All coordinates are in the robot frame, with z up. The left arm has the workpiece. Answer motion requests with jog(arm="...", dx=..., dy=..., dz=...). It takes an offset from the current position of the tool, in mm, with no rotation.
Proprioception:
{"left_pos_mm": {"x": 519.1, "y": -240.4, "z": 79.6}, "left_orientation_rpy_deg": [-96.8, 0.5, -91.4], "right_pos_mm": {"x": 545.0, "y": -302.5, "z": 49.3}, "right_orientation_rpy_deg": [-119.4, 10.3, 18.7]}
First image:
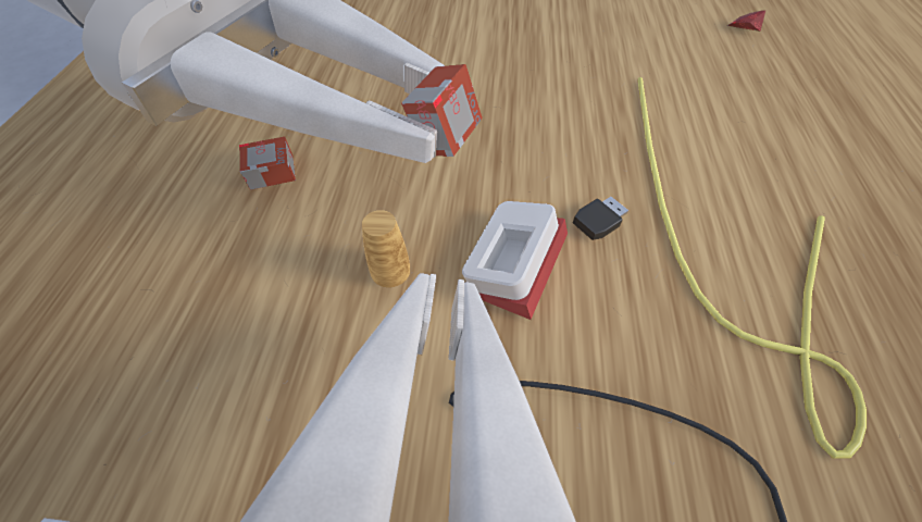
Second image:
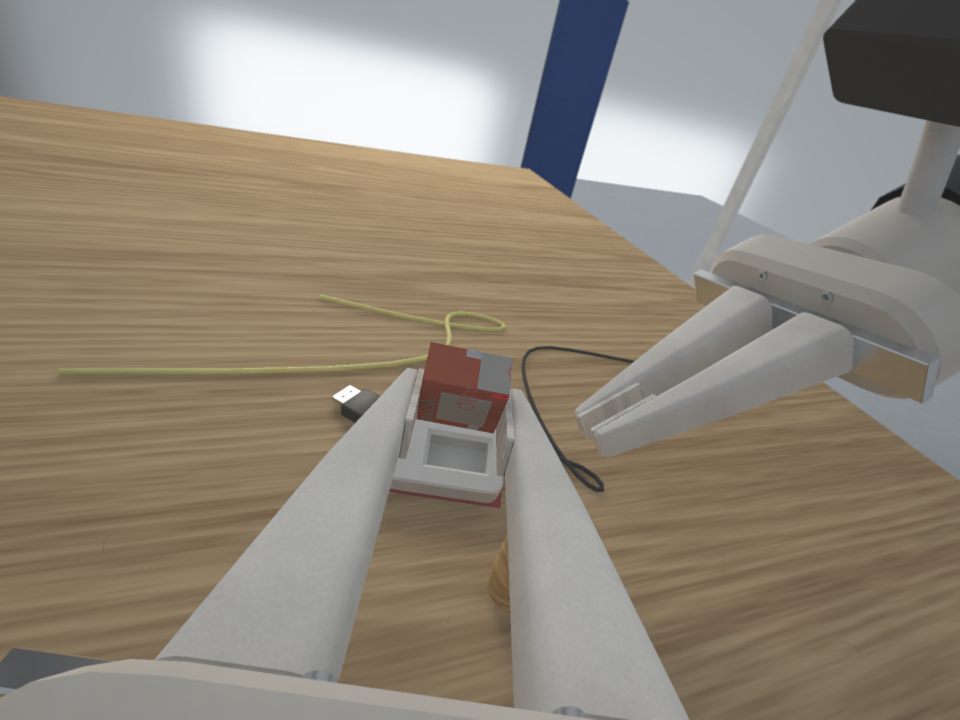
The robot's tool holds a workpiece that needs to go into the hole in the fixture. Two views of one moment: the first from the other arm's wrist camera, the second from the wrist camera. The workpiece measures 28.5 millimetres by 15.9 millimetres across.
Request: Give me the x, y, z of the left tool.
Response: {"x": 519.1, "y": -240.4, "z": 79.6}
